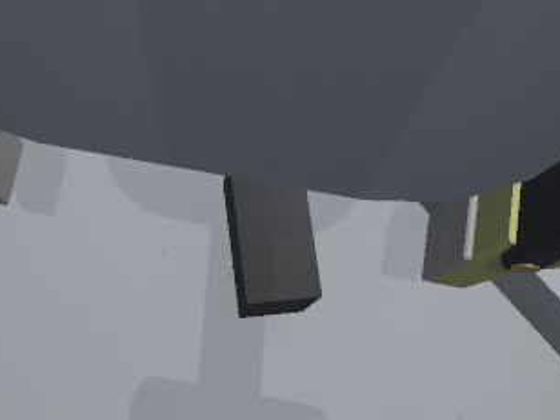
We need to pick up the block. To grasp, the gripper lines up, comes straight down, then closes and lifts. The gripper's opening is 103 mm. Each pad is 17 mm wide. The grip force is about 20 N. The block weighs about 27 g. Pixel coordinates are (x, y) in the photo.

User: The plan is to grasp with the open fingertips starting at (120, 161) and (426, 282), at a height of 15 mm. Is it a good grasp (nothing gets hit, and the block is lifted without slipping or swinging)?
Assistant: Yes
